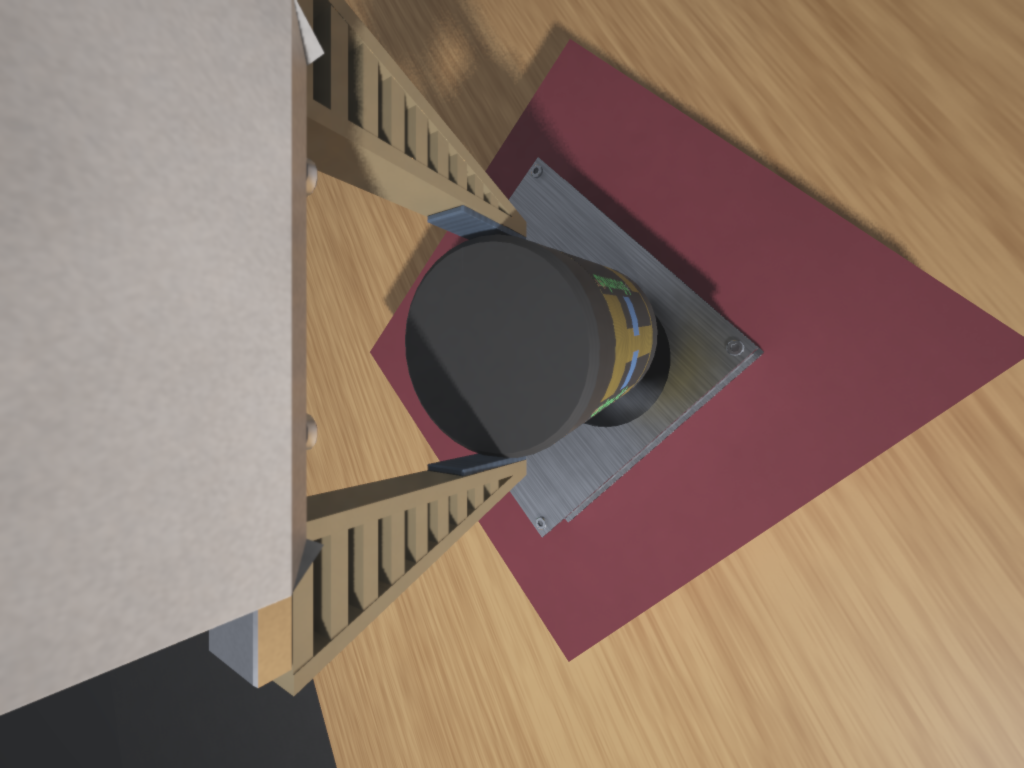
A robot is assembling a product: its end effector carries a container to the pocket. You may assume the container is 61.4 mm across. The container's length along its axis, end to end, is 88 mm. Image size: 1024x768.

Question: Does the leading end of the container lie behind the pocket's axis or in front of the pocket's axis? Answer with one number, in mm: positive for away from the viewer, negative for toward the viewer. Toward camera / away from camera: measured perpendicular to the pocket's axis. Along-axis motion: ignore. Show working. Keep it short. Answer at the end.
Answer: Leading end at (587, 336), pocket at (601, 360)
Gap along the axis ≈ 14.4 mm
Pushed straight in, it lands at (599, 338)
Its miss has a component of 5.8 px away from the viewer
Scale that way ≈ 1.97 px/mm
Offset = 5.8 / 1.97 = 2.9 mm
So: 2.9
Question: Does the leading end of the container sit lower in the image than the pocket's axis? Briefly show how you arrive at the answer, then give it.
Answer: Leading end at (587, 336), pocket at (601, 360)
Gap along the axis ≈ 14.4 mm
Pushed straight in, it lands at (599, 338)
Its miss has a component of 20.9 px toward the top of the picture
Scale that way ≈ 2.11 px/mm
Offset = 20.9 / 2.11 = 9.9 mm
So: No
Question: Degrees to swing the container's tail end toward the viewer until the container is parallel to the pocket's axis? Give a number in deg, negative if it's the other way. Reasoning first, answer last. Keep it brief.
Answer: Leading end at (587, 336)
50 mm back along its center line: (542, 342)
If it were straight, that would be at (527, 323)
The difference has a component of 16.8 px toward the viewer
At about 2.42 px/mm, that's 16.8 / 2.42 = 6.9 mm
Its tail end leans asin(6.9 / 50) = 8° that way, so its leading end points away from the viewer
So: -8
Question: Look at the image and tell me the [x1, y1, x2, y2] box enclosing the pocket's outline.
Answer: [543, 293, 670, 427]
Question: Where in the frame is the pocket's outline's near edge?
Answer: (669, 372)
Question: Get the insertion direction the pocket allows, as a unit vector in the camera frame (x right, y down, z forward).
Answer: [0.56, 0.00, 0.83]
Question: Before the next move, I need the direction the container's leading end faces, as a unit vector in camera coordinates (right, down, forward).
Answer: [0.46, -0.14, 0.88]
